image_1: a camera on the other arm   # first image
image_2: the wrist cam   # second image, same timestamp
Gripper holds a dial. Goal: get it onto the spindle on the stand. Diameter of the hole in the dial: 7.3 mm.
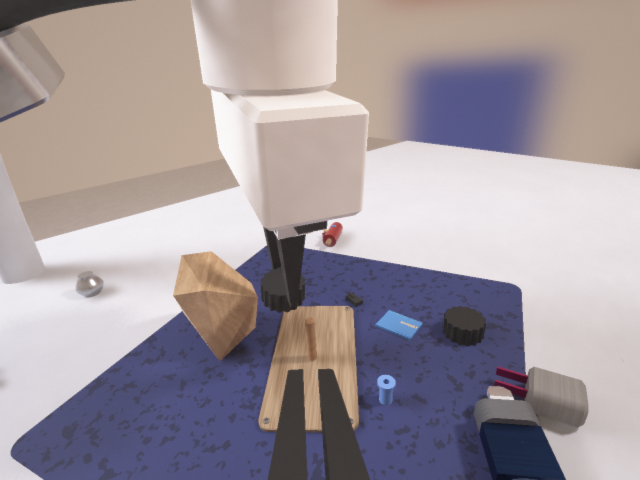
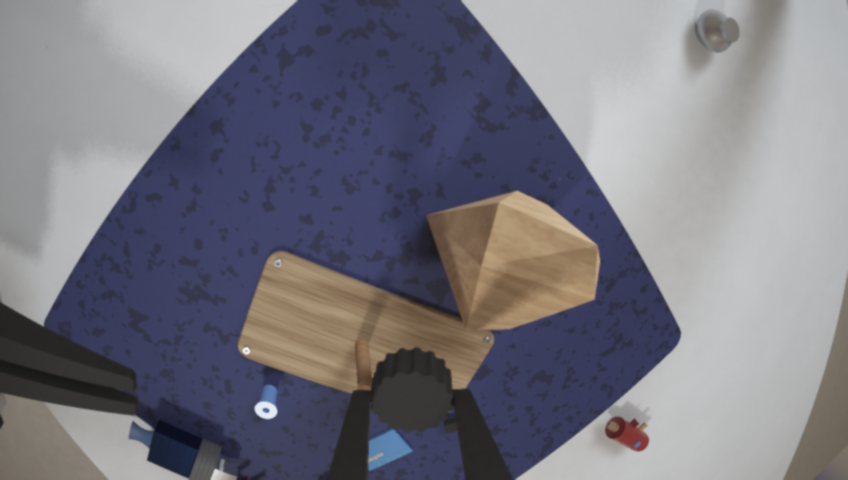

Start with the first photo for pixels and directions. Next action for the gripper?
Tilt the dial's tail end 4° to the left and 9° further from the camera, pivoting on its leading end. Shift the dial 17.4 mm to the right and 14.9 mm nearer to the camera. Then guide it straight on.
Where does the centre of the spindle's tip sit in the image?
(309, 319)
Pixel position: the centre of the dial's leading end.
(283, 297)
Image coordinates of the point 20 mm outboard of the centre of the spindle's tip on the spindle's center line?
(307, 295)
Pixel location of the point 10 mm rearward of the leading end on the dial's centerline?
(283, 286)
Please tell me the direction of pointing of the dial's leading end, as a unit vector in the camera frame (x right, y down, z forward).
[-0.05, 0.82, 0.57]
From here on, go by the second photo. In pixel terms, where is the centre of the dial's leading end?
(412, 378)
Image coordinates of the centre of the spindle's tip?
(365, 389)
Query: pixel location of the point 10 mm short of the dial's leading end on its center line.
(411, 394)
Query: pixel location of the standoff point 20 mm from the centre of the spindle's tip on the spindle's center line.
(368, 419)
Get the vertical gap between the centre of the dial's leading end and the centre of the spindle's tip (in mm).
11.3 mm
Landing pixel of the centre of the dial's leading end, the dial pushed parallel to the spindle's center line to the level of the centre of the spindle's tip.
(408, 363)
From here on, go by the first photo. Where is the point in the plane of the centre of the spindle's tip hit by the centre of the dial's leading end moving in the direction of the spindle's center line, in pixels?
(284, 309)
